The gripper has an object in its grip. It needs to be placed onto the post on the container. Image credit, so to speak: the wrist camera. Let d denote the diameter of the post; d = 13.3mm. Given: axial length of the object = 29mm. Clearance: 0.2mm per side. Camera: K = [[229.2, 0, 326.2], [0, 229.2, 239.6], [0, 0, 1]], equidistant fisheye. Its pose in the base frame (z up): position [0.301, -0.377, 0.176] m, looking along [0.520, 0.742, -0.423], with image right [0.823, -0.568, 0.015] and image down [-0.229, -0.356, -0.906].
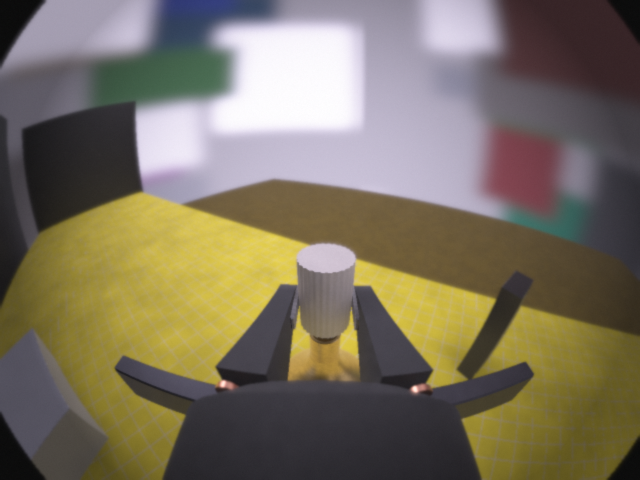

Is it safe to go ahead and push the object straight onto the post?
Yes. It's lined up and straight, so slide it straight on.
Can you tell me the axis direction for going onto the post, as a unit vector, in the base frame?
[0.00, 0.00, -1.00]
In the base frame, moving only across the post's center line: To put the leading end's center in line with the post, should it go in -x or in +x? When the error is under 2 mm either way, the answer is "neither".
neither
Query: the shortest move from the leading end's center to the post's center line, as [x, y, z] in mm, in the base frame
[0.1, 0.0, 0.0]
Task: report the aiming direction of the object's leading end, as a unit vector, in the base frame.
[0.00, 0.00, -1.00]
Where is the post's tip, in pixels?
(325, 331)
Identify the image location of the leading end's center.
(325, 319)
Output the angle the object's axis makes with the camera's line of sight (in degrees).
45
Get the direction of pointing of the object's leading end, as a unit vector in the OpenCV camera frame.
[-0.02, 0.90, 0.43]
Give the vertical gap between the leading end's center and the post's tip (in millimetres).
7
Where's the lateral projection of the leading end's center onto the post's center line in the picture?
(325, 319)
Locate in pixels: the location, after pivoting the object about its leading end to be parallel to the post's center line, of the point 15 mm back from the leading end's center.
(325, 290)
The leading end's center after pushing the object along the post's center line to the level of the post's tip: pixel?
(324, 332)
